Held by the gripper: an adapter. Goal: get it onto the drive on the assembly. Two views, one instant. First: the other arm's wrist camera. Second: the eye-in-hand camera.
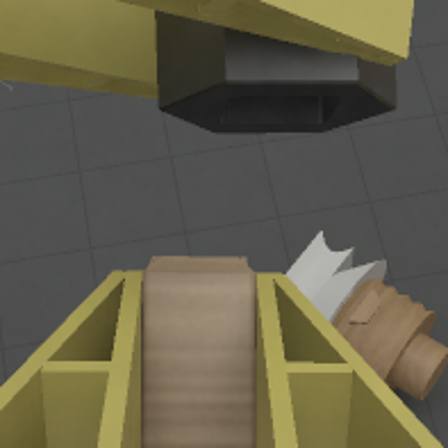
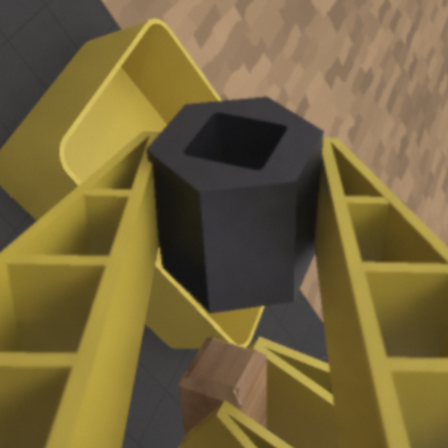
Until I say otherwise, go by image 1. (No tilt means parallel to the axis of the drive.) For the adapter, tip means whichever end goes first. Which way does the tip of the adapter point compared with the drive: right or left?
Right
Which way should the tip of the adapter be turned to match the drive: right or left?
Left
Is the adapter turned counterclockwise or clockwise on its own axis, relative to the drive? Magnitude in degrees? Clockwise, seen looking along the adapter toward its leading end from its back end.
2 degrees counterclockwise
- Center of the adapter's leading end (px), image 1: (279,110)
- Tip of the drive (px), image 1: (199,261)
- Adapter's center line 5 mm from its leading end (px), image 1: (278,67)
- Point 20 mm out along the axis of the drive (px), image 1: (200,88)
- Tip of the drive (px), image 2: (223,362)
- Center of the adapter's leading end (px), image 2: (241,258)
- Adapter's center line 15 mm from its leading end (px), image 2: (238,193)
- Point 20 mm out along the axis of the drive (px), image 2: (218,282)
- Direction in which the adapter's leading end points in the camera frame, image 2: [-0.01, 0.79, 0.61]
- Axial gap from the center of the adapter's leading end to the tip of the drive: 17.6 mm
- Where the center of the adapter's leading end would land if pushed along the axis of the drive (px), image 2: (243,327)
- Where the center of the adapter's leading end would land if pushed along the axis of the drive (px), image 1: (278,262)
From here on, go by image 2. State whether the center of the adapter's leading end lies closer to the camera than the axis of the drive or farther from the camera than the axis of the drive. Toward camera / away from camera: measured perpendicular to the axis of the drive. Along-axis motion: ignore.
Farther
